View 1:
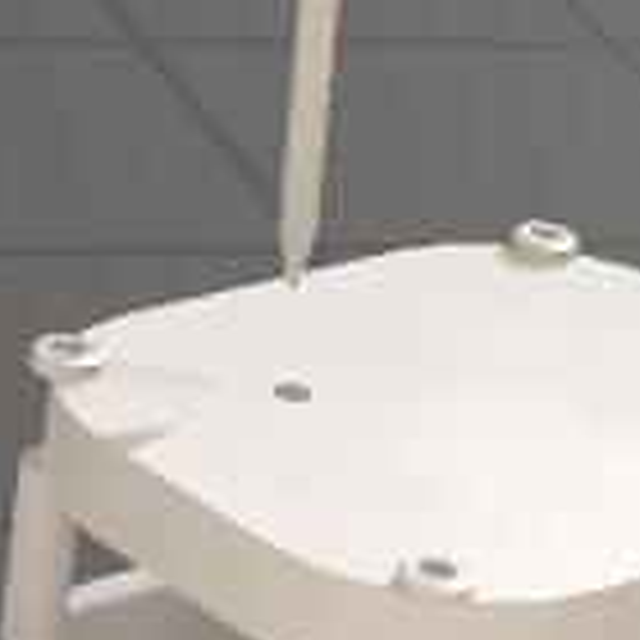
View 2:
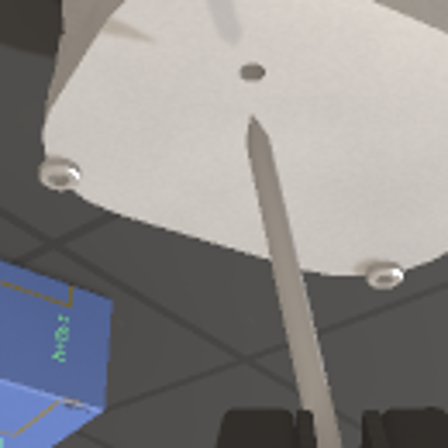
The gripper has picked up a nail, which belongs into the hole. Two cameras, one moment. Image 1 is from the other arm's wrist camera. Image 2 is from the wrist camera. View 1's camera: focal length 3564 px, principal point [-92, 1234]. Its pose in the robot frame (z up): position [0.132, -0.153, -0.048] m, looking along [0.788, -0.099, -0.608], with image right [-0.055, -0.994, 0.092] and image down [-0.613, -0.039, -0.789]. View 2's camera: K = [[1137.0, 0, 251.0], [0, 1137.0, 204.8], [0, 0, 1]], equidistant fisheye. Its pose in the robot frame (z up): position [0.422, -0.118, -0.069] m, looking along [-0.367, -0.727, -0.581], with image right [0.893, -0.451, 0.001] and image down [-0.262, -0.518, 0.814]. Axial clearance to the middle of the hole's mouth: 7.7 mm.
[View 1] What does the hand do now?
Tilt the nail's tail end 4 degrees to the right and 10 degrees nearer to the camera, pivoting on its tip. Shift the nail 1.2 mm to the right. Then guide it straight in.
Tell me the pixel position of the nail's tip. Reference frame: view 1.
[292, 289]
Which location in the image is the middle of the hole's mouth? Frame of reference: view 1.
[292, 392]
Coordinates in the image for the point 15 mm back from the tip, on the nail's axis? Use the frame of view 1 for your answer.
[311, 77]
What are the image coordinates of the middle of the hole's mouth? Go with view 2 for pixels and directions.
[252, 72]
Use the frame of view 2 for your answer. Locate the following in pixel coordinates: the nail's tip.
[252, 116]
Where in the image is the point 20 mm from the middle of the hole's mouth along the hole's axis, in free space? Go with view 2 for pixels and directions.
[252, 213]
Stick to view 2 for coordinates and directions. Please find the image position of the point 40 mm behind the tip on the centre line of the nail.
[321, 423]
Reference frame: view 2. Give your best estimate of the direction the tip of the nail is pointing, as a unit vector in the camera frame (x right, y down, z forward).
[-0.15, -0.73, 0.67]
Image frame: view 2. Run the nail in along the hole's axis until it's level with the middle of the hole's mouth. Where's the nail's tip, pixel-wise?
[252, 65]
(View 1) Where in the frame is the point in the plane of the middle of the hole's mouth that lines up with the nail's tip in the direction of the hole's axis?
[275, 388]
